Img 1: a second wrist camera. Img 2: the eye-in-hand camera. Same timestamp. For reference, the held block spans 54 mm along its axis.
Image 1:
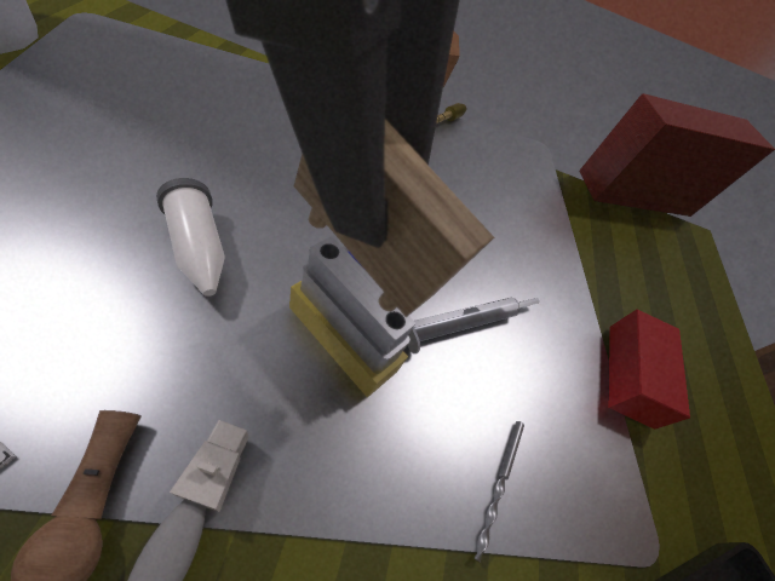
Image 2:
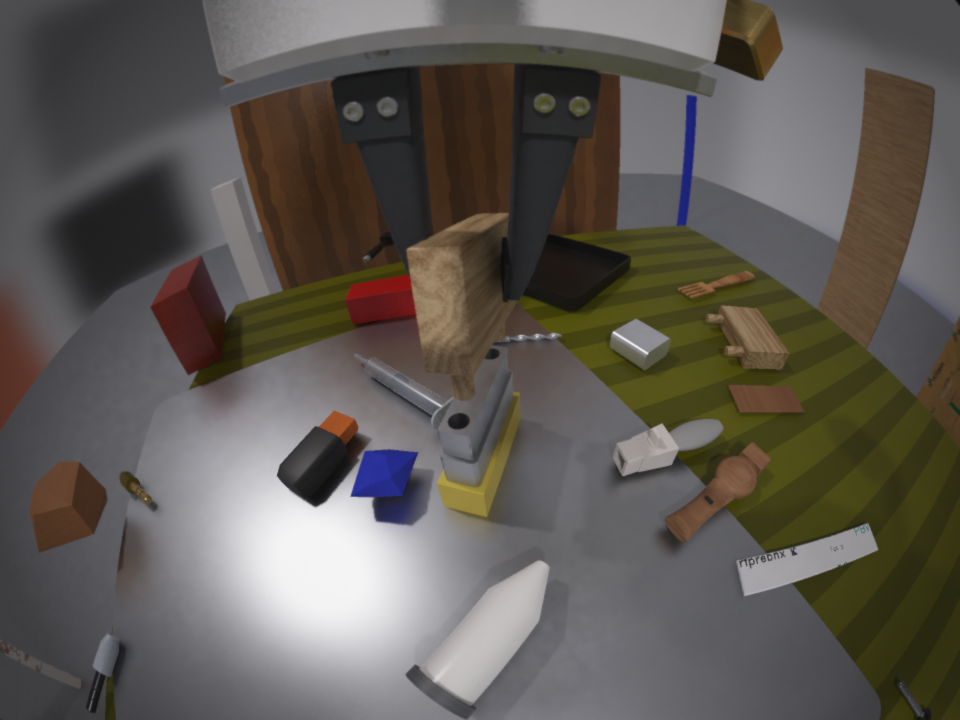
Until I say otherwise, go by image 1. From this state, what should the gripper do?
Tilt the held block's back end 8° left and 3° farther from the camera, pivoting on its lower end. Shift the held block 6.8 mm right and 2.1 mm farther from the camera. Then slide it straight in.
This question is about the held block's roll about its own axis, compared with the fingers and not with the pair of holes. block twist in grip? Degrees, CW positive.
+18°
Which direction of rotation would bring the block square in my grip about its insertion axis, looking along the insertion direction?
Counterclockwise
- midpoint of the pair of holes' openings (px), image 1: (361, 284)
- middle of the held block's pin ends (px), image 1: (351, 261)
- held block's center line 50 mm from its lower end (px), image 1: (401, 175)
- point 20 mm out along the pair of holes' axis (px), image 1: (371, 256)
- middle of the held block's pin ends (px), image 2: (482, 363)
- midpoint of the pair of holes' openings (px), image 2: (476, 384)
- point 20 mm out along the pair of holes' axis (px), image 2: (471, 347)
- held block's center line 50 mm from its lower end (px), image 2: (471, 236)
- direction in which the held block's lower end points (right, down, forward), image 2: [0.08, 0.86, 0.50]
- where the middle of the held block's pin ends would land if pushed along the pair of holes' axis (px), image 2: (485, 393)
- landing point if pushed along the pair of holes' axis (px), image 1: (345, 283)
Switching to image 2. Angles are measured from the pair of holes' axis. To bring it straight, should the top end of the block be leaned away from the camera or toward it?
Lean it 9 degrees toward the camera.
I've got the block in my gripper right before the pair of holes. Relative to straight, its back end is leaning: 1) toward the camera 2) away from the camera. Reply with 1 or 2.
2
